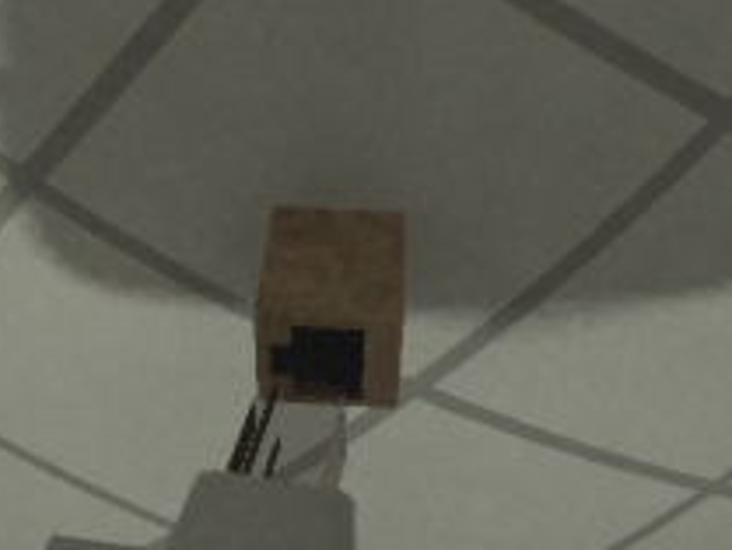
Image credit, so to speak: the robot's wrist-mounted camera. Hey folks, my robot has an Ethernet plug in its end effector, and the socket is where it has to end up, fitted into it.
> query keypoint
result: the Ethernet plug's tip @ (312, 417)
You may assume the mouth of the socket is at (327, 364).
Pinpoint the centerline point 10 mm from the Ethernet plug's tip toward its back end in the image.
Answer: (290, 488)
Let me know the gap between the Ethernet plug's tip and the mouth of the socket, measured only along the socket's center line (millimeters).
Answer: 7.8
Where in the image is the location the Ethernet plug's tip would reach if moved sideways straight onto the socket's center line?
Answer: (322, 418)
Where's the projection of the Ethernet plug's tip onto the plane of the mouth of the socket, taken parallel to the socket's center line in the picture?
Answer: (317, 363)
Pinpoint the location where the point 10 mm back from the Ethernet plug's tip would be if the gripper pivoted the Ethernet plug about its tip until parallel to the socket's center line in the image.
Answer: (303, 494)
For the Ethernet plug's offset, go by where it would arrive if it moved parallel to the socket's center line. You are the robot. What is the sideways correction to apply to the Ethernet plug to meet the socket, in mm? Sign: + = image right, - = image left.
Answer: +1.0 mm
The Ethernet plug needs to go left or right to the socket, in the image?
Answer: Right
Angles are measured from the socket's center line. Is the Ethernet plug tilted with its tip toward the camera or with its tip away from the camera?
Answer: It's tilted 5° with its tip away from the camera.
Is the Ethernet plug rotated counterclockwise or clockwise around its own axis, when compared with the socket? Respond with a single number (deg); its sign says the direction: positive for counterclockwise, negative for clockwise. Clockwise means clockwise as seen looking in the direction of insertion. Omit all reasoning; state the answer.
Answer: 2
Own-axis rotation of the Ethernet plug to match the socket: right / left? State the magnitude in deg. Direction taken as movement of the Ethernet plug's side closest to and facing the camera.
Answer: 2° right
